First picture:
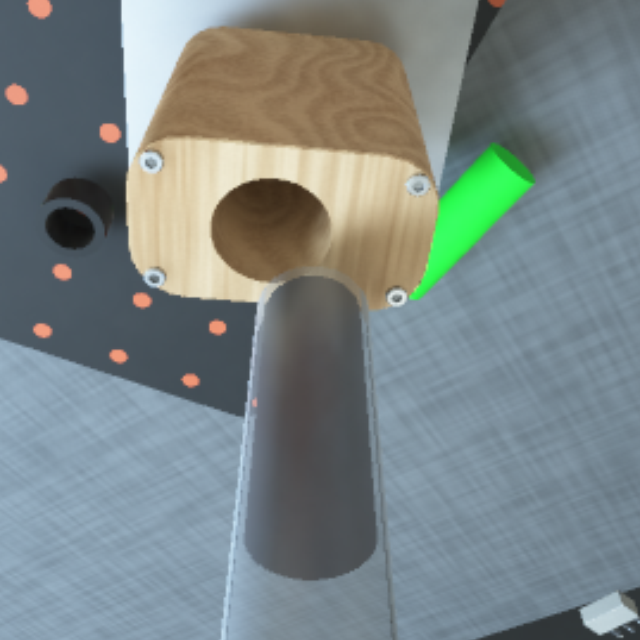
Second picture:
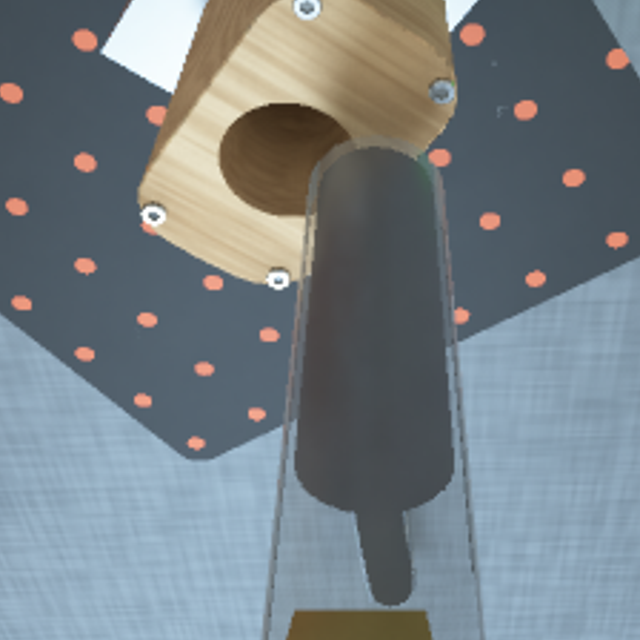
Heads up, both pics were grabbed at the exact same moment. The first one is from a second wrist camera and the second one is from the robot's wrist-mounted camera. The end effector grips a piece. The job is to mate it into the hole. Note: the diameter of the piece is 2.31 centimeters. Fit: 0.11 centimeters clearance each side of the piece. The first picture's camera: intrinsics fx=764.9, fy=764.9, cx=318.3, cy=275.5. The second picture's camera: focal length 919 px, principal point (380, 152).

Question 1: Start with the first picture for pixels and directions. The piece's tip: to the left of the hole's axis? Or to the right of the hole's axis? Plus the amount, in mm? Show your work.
Leading end at (313, 309), hole at (271, 232)
Gap along the axis ≈ 8.7 mm
Pushed straight in, it lands at (313, 285)
Its miss has a component of 44.4 px to the right
Scale that way ≈ 4.71 px/mm
Offset = 44.4 / 4.71 = 9.4 mm
Answer: Right, 9.4 mm

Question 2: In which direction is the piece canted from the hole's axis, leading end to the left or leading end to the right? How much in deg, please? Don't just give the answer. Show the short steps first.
Leading end at (313, 309)
50 mm back along its center line: (310, 505)
If it were straight, that would be at (310, 505)
The difference has a component of 0.0 px to the left
At about 6.48 px/mm, that's 0.0 / 6.48 = 0.0 mm
Its rear end leans asin(0.0 / 50) = 0° that way
Answer: 0°

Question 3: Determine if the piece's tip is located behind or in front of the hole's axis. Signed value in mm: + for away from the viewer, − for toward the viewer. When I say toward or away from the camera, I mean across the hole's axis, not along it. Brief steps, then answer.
The first picture: leading end at (313, 309), hole at (271, 232)
The second picture: leading end at (376, 188), hole at (288, 162)
Let g be the gap along the axis, d the offset away from the first picture's camera, and s the offset to the right in the first picture
s ≈ 9.4 mm
In the first picture it looks 14.9 mm out along the axis: 0.52 g + 0.85 d - 0.05 s = 14.9
In the second picture it looks 15.5 mm across the axis (right is positive): 0.91 d + 0.41 s = 15.5
Solving: g = 8.6 mm, d = 12.8 mm
Answer: 12.8
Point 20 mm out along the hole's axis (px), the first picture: (265, 289)
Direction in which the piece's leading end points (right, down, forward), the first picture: [0.00, -0.57, 0.82]
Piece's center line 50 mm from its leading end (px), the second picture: (374, 424)
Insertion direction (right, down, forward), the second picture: [0.00, -0.57, 0.82]
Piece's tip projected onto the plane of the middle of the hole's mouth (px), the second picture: (376, 158)

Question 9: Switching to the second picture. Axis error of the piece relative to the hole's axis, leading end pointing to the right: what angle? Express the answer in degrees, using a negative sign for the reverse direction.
0

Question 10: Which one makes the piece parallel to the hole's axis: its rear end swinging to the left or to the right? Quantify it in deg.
0°
